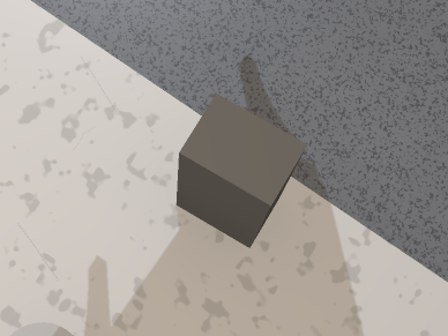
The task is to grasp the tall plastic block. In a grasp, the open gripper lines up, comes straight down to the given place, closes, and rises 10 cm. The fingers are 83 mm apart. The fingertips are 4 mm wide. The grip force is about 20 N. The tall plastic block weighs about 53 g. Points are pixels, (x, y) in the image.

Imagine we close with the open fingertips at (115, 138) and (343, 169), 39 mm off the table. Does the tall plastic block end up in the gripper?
No
